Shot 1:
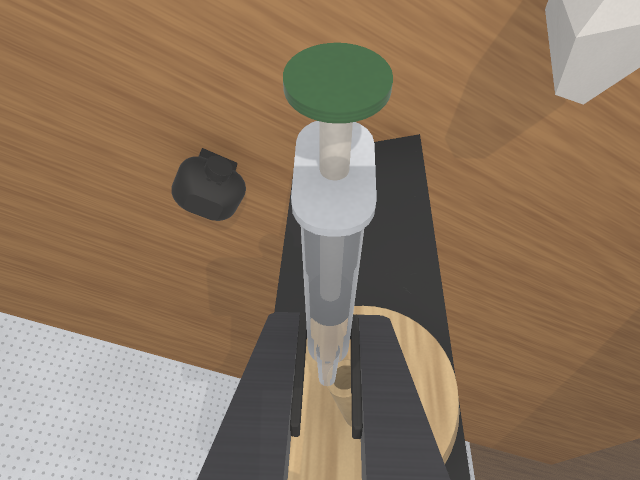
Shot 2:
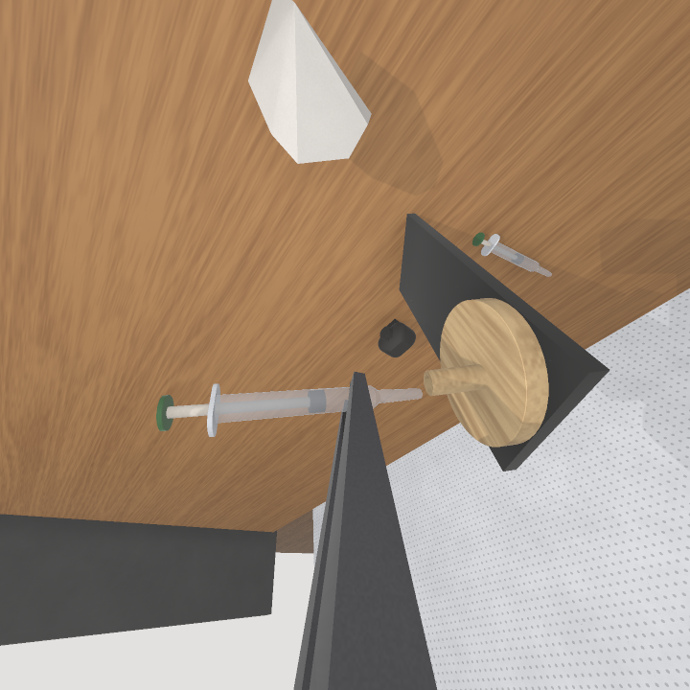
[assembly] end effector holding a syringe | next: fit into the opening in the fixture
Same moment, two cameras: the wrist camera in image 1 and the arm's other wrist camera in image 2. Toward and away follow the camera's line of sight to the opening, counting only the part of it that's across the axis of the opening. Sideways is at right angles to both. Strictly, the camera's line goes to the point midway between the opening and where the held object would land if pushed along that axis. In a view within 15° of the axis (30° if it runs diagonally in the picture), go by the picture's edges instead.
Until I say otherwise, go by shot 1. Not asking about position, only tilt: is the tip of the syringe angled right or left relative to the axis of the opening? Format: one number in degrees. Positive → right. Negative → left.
-10
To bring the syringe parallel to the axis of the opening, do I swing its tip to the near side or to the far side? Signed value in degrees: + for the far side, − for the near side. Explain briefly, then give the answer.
Tip at (327, 377)
50 mm back along its center line: (329, 297)
If it were straight, that would be at (272, 273)
The difference has a component of 41.2 px to the near side
At about 3.7 px/mm, that's 41.2 / 3.7 = 11.1 mm
Its rear end leans asin(11.1 / 50) = 13° that way, so its tip points to the far side
So: -13
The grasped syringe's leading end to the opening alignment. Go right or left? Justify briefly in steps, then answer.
Tip at (327, 377), opening at (345, 377)
Gap along the axis ≈ 4.1 mm
Pushed straight in, it lands at (330, 384)
Its miss has a component of 16.3 px left
Scale that way ≈ 3.41 px/mm
Offset = 16.3 / 3.41 = 4.8 mm
So: Right
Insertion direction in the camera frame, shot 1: [0.24, 0.65, 0.72]
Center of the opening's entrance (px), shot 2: (428, 383)
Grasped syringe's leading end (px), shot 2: (419, 393)
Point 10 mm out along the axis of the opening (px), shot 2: (407, 386)
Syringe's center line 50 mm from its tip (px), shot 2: (314, 401)
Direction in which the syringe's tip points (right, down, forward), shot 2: [0.95, -0.01, 0.32]
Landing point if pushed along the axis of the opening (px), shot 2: (427, 392)
